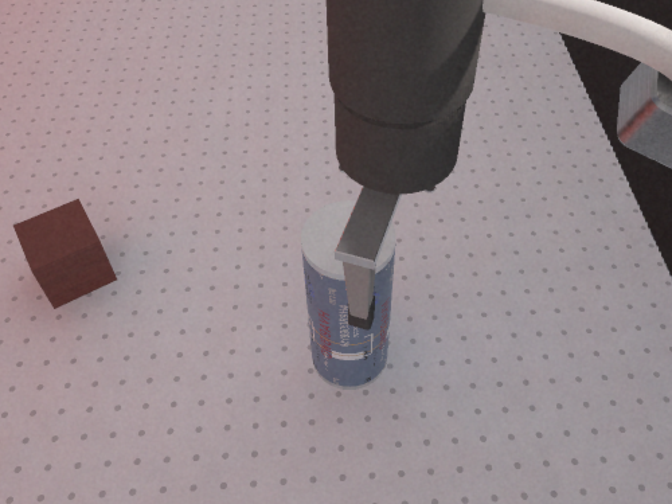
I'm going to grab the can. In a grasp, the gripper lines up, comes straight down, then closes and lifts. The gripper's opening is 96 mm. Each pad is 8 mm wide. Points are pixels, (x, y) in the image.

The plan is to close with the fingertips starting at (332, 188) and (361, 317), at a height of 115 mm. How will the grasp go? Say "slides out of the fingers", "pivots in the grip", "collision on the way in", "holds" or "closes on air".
holds
